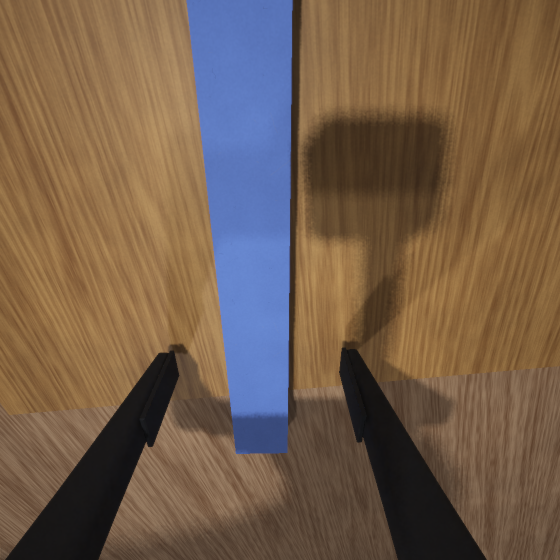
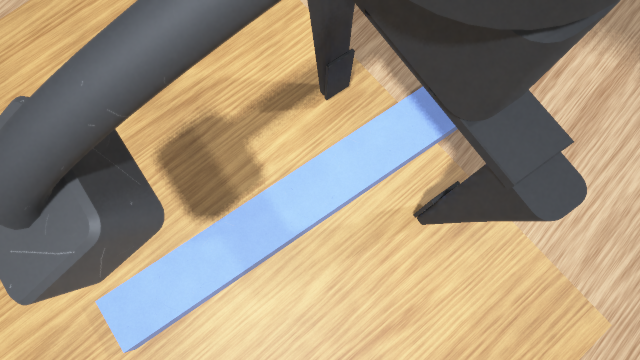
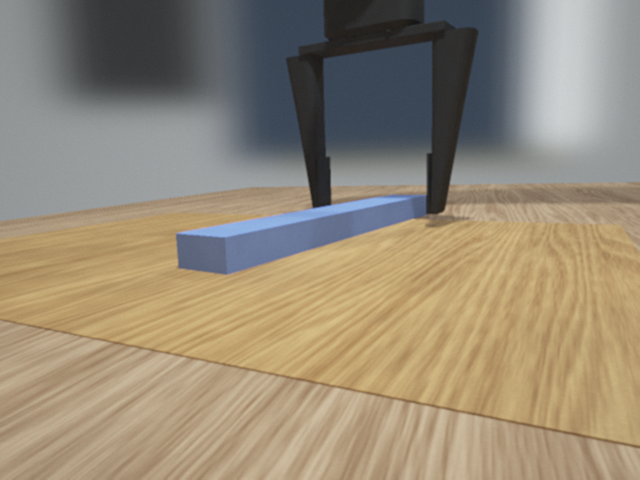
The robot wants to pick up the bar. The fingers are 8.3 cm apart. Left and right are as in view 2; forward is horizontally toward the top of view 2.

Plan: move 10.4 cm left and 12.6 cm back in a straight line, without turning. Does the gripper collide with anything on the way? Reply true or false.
true
